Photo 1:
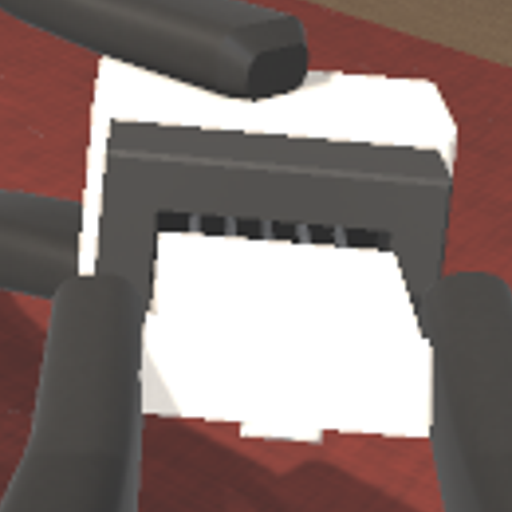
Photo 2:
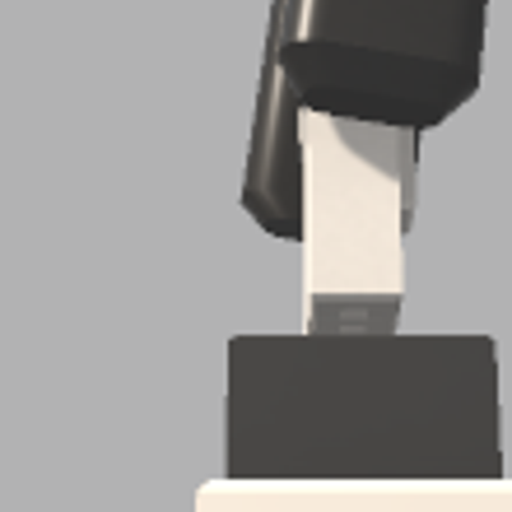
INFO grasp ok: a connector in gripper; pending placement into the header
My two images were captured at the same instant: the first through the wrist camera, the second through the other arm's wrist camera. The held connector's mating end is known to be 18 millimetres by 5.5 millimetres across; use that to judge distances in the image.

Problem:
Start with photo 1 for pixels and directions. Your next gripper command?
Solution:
It's lined up and straight, so guide it straight in.
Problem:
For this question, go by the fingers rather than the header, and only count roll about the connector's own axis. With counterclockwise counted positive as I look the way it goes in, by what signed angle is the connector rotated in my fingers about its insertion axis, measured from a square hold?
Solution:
-6°
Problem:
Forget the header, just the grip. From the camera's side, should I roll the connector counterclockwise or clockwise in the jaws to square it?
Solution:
counterclockwise
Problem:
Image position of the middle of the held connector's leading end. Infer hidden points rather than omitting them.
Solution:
[272, 274]
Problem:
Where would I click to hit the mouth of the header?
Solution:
[270, 258]
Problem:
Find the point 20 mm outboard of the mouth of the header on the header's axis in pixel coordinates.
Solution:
[285, 373]
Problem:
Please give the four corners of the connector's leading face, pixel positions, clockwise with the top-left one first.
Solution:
[159, 229], [393, 250], [385, 319], [152, 298]
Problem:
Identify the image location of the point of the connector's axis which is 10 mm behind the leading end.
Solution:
[280, 330]
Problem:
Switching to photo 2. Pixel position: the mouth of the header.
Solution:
[353, 399]
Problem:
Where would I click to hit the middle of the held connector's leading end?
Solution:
[351, 343]
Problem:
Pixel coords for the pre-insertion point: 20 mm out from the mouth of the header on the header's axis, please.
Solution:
[348, 102]
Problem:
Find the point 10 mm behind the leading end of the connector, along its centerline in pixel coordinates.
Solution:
[348, 194]
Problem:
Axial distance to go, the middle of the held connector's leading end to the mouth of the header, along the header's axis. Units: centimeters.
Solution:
0.4 cm
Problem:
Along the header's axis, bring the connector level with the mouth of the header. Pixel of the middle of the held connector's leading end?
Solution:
[352, 399]
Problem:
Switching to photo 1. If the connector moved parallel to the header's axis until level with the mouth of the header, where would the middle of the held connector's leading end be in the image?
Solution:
[270, 257]
